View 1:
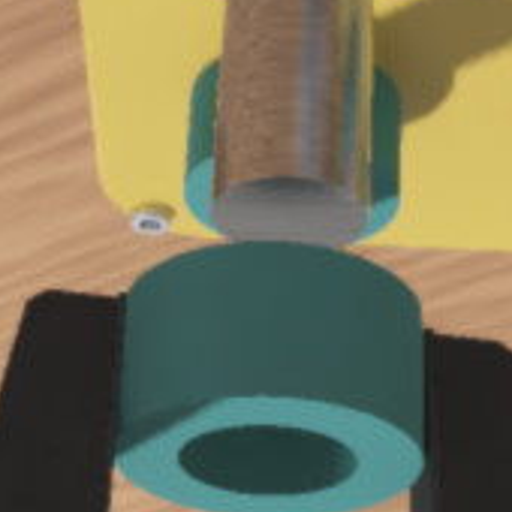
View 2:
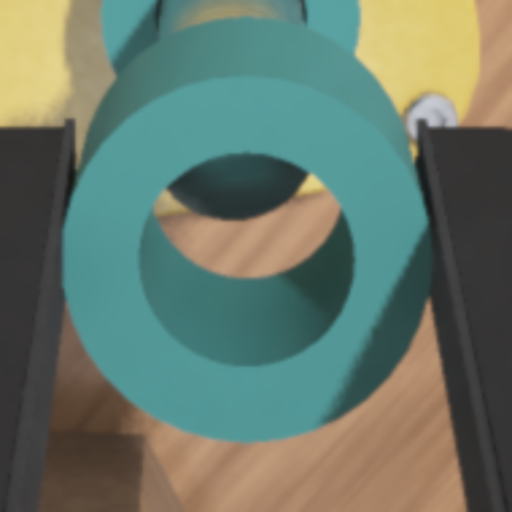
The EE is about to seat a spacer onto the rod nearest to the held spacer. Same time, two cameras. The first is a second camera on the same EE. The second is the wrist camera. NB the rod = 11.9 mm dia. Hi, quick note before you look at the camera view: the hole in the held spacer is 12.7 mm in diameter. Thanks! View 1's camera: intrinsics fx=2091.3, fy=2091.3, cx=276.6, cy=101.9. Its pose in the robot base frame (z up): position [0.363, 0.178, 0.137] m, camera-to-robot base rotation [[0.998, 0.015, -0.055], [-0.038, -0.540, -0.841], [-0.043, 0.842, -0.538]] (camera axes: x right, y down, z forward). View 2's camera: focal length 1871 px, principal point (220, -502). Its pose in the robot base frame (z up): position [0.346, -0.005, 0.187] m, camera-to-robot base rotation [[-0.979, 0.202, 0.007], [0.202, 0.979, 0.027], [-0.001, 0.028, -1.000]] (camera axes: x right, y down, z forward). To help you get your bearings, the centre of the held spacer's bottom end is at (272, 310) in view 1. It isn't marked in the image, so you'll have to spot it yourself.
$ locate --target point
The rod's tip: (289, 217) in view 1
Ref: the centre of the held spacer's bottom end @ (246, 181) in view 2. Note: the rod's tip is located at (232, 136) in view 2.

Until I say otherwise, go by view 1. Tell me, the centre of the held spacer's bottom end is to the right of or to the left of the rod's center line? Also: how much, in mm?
Left, 0.9 mm
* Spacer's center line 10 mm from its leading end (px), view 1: (268, 438)
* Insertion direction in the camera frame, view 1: [0.04, -0.84, 0.54]
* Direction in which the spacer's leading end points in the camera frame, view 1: [0.03, -0.84, 0.54]
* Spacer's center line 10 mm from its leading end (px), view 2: (246, 247)
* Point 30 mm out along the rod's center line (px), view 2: (235, 344)
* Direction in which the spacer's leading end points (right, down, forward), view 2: [0.01, -0.03, 1.00]
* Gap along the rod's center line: 7.9 mm
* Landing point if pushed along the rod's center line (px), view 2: (245, 136)
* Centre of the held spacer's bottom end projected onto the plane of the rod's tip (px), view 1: (277, 215)
